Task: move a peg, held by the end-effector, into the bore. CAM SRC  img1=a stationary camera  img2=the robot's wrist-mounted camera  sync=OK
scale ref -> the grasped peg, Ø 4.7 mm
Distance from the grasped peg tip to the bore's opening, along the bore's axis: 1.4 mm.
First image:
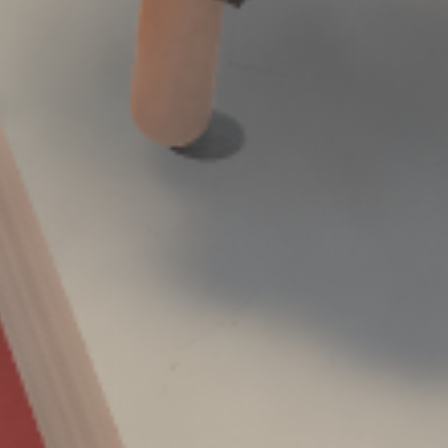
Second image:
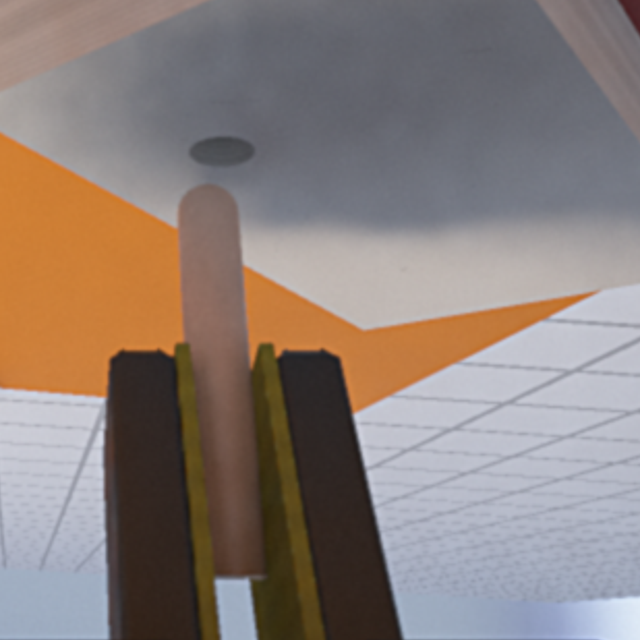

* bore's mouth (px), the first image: (202, 134)
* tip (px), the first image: (167, 137)
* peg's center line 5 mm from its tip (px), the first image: (175, 65)
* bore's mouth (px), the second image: (221, 152)
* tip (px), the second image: (206, 187)
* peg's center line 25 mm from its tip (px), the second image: (227, 524)
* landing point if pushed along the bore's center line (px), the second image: (206, 170)
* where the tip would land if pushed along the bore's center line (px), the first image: (166, 158)
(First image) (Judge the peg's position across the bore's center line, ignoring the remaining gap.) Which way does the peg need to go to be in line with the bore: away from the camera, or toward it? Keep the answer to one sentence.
It needs to go away from the camera.
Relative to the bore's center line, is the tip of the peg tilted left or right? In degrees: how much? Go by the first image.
left, 3°
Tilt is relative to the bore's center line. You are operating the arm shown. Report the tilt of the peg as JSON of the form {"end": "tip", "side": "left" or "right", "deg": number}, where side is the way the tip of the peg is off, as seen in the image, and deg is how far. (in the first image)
{"end": "tip", "side": "left", "deg": 3}
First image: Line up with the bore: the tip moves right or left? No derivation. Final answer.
right
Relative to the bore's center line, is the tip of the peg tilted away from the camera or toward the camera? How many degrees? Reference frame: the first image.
away, 1°
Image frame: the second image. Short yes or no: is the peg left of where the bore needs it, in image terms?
Yes
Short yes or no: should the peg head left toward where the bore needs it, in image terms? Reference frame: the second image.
No
